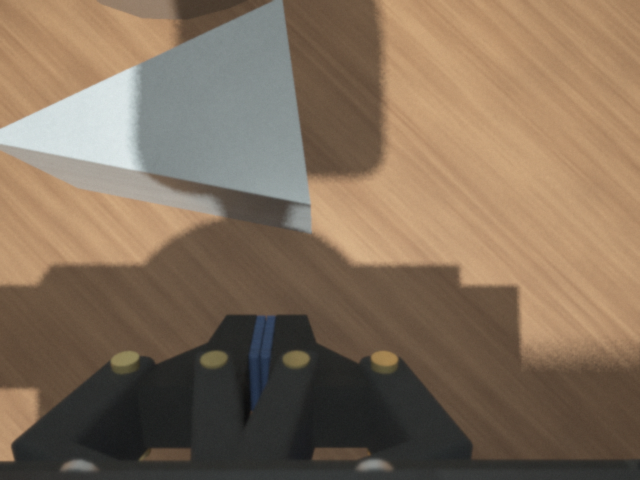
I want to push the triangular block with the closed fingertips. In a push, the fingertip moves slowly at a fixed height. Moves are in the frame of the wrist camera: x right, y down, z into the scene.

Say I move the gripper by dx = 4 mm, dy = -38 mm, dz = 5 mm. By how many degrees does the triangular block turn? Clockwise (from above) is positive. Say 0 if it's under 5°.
-27

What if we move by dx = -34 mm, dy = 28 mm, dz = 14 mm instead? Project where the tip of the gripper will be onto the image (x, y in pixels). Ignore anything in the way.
(134, 444)

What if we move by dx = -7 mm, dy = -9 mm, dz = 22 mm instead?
(250, 291)

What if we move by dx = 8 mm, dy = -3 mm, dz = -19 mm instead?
(302, 343)

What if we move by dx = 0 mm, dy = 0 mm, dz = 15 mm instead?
(273, 329)
